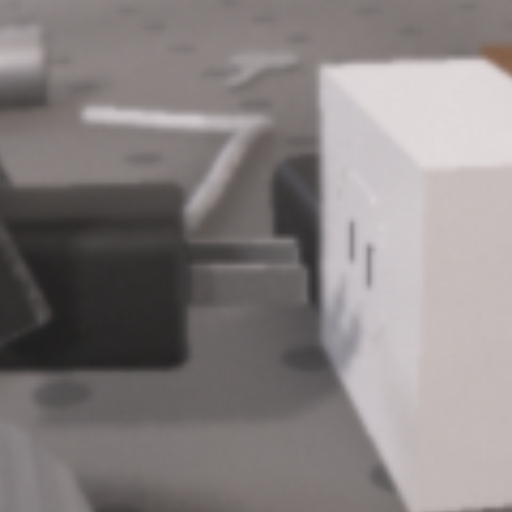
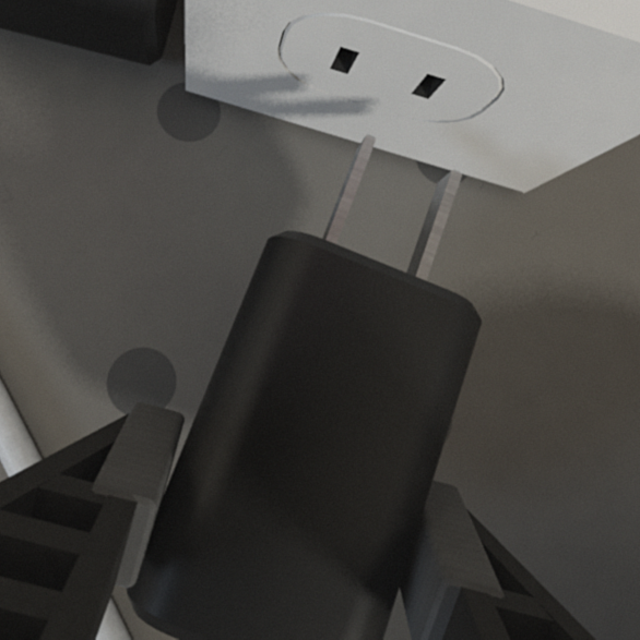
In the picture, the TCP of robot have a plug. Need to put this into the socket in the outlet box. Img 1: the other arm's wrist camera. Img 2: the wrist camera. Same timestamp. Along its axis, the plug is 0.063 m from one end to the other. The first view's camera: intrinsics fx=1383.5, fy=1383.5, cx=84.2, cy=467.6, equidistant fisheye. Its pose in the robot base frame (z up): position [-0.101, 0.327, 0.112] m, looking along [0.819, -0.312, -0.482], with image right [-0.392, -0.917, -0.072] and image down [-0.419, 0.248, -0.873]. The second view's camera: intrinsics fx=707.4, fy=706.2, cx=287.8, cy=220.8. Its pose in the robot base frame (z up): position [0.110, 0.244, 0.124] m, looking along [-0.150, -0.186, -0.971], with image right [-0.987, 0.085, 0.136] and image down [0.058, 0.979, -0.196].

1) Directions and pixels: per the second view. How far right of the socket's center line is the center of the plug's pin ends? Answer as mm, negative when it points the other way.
+5.9
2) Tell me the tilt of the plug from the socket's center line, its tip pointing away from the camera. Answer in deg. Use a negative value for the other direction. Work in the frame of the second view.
+2
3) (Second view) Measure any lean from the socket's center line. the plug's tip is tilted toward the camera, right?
no
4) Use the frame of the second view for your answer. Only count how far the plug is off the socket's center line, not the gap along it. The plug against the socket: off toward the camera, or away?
away
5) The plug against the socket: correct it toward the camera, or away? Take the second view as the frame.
toward the camera
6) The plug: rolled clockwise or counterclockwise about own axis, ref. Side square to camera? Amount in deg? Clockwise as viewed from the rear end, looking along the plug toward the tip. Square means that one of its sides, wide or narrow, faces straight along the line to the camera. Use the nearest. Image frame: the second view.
9° clockwise
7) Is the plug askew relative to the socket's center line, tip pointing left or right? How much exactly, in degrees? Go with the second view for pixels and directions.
6° right
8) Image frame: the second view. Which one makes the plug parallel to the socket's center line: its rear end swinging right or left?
Right
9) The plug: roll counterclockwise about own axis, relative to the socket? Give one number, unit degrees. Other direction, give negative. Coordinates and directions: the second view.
+2
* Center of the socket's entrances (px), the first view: [360, 253]
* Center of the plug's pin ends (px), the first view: [300, 271]
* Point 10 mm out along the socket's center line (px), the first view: [301, 257]
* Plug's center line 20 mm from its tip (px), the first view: [176, 273]
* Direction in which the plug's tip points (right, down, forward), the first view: [1.00, -0.02, -0.07]
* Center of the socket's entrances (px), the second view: [386, 73]
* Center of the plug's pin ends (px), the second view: [408, 159]
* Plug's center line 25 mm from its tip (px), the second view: [348, 325]
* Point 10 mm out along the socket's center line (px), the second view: [370, 137]
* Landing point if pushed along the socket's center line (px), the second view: [425, 86]
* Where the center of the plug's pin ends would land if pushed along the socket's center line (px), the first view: [369, 266]
